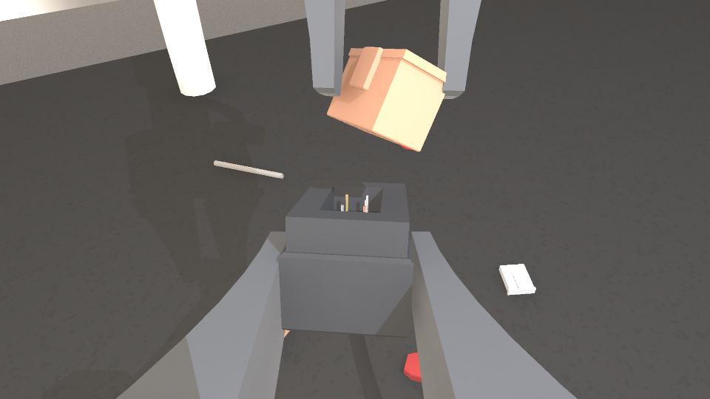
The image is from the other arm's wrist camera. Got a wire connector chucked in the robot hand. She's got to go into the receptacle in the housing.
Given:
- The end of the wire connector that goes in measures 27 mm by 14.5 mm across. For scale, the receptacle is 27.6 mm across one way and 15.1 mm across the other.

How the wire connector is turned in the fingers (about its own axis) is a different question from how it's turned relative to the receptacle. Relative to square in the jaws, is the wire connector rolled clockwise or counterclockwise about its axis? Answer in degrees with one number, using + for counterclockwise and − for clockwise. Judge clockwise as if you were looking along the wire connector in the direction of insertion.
32.8
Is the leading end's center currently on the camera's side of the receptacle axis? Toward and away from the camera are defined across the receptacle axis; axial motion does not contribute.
Yes
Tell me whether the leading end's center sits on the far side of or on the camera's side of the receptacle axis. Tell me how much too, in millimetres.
2.9 mm to the camera's side
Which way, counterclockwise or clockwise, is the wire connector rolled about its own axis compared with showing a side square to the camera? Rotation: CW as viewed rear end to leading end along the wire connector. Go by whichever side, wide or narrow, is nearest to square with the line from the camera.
Counterclockwise
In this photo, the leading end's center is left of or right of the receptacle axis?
Right
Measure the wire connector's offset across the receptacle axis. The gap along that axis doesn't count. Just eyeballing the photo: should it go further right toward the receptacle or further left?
It should go further left.
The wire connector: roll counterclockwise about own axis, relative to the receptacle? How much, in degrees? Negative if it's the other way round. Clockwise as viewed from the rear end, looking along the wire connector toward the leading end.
31.3
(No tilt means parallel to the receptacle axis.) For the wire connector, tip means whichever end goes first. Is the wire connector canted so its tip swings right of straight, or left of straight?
Left
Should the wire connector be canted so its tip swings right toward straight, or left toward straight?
Right
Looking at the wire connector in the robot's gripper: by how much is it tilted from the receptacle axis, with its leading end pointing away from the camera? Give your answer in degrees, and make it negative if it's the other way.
-7.0
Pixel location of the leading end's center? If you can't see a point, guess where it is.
(369, 132)
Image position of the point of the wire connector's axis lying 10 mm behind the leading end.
(385, 95)
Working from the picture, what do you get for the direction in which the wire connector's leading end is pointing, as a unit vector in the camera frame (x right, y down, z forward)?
[-0.39, 0.91, 0.13]
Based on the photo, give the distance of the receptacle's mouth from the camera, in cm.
12.1 cm
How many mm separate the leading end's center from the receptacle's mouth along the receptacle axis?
18.3 mm
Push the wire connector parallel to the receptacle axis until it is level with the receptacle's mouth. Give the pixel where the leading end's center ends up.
(367, 200)
